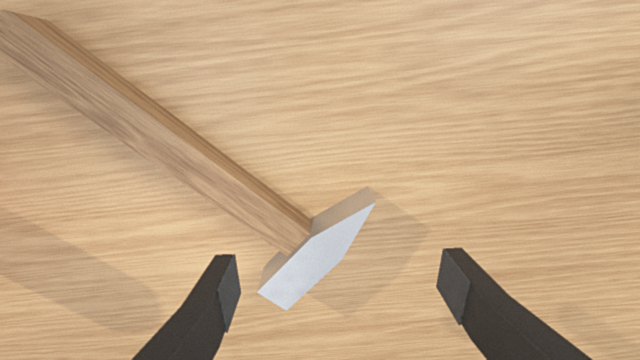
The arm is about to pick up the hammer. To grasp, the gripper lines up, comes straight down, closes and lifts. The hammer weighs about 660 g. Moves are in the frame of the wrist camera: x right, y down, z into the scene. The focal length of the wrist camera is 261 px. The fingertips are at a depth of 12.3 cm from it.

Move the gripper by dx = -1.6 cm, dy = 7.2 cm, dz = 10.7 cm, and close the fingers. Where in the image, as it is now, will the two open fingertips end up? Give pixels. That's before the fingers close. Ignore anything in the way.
(257, 312) and (365, 308)

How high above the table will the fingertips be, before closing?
1.2 cm

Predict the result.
The fingers miss it, and close on air.

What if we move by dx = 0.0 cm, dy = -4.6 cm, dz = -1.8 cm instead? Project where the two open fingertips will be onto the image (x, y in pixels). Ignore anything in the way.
(224, 176) and (458, 171)

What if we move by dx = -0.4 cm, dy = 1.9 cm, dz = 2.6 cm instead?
(246, 289) and (411, 284)
